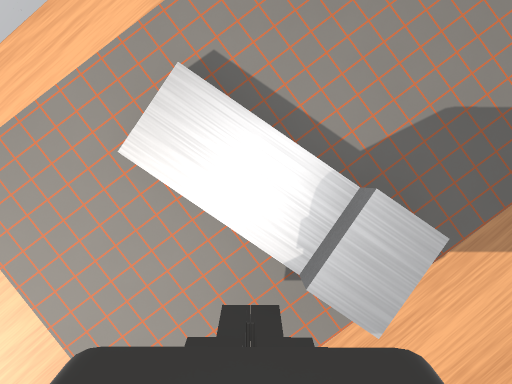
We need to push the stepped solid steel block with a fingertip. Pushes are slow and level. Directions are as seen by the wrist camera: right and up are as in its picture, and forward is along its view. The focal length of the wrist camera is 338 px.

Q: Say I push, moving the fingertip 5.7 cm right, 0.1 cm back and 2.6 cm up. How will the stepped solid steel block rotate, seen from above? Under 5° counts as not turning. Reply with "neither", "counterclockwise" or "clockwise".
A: counterclockwise
